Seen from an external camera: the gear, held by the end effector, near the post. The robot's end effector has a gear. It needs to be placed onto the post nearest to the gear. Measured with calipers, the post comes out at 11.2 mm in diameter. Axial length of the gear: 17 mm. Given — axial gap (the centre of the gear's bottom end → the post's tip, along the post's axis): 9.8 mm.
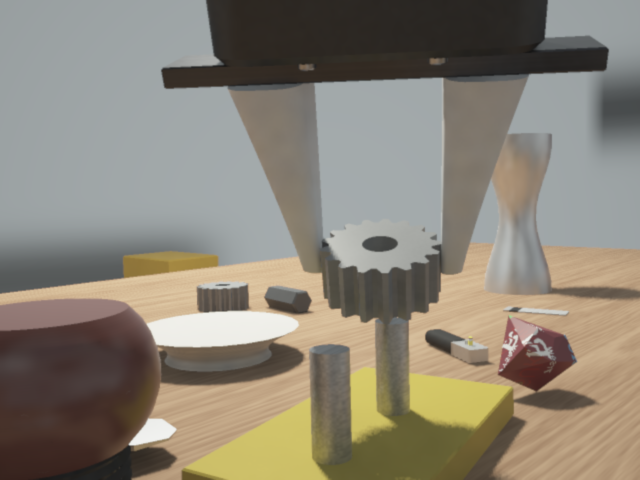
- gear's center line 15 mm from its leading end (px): [380, 250]
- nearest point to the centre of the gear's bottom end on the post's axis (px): [391, 291]
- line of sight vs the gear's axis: 59.1°
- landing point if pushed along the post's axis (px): [382, 320]
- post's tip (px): [391, 320]
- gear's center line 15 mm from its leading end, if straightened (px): [380, 245]
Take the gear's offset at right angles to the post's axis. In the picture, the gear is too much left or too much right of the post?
Too much left
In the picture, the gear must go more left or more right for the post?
More right
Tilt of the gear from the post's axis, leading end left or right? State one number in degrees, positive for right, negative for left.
0.6
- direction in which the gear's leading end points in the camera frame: [0.07, 0.90, 0.44]
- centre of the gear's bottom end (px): [381, 291]
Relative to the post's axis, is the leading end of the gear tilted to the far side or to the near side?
far side
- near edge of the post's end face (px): [391, 324]
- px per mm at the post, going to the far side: 0.6
